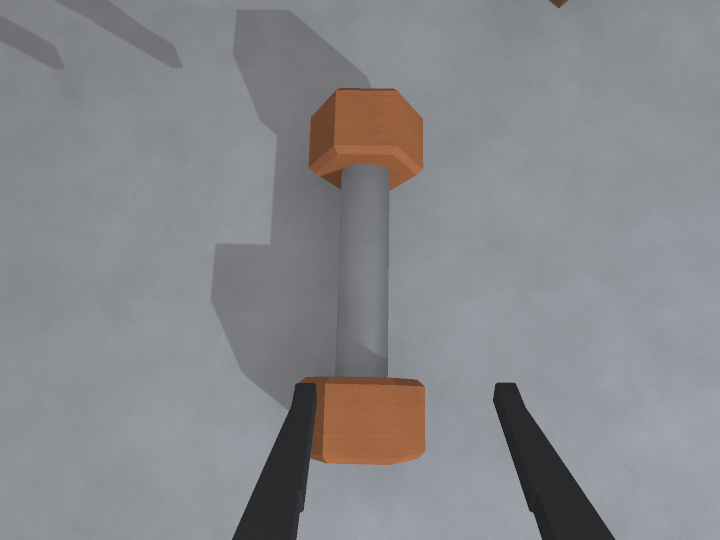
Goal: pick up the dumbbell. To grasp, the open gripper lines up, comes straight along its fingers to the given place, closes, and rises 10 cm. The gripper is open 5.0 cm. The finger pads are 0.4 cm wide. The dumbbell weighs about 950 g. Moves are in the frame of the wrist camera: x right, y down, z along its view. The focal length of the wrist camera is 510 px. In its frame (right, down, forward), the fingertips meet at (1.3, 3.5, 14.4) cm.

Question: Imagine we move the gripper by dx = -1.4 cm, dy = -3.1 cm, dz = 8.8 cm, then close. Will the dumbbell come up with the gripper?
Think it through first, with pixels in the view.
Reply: Open fingertips: (302, 278) and (412, 277)
Their height above the table: 3.6 cm
Way in: clear.
The fingers overlap it by 0.3 cm from their tips.
They meet a corner or a slope.
That's too steep for friction to hold.
Answer: No

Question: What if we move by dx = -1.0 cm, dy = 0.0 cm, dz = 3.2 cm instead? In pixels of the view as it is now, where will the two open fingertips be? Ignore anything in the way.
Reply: (296, 370) and (441, 369)

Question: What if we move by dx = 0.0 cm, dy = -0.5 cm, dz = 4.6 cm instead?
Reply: (327, 348) and (461, 348)

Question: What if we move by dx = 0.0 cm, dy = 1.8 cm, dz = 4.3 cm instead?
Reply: (326, 412) and (462, 411)

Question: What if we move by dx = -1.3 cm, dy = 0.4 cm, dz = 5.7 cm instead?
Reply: (295, 368) and (421, 367)
